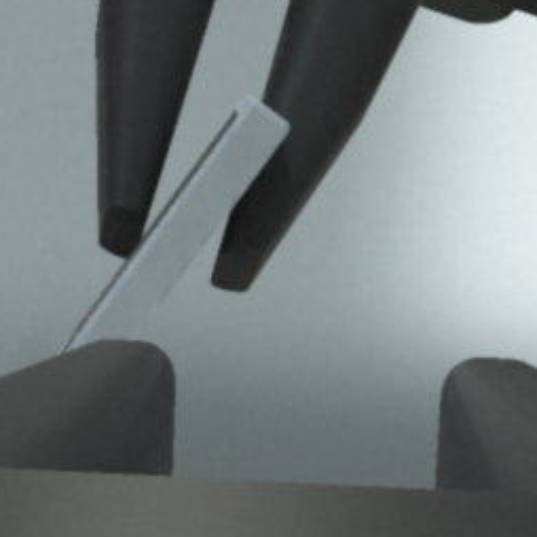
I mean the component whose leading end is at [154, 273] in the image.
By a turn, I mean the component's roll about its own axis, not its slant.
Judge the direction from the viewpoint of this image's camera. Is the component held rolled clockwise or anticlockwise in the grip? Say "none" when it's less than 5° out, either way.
clockwise

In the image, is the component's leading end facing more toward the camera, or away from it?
toward

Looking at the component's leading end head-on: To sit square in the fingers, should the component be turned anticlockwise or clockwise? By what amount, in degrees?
anticlockwise, 18.6°
